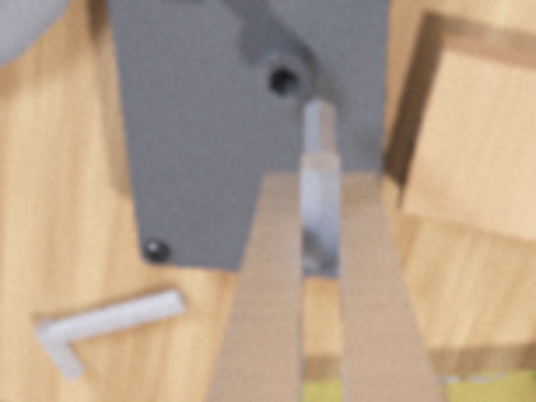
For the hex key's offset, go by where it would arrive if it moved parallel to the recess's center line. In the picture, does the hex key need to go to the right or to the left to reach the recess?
It needs to go to the left.
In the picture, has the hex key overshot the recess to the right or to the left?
It has overshot to the right.
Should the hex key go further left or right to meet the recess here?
left
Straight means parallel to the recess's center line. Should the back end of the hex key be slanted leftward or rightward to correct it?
It should be slanted leftward.
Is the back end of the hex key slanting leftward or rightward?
It slants rightward.
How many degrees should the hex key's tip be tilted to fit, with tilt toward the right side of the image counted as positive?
6°
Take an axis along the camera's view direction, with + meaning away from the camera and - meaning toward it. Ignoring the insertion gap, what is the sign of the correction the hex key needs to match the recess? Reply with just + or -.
-
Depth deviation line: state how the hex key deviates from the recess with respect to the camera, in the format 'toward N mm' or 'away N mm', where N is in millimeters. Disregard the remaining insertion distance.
away 2.8 mm
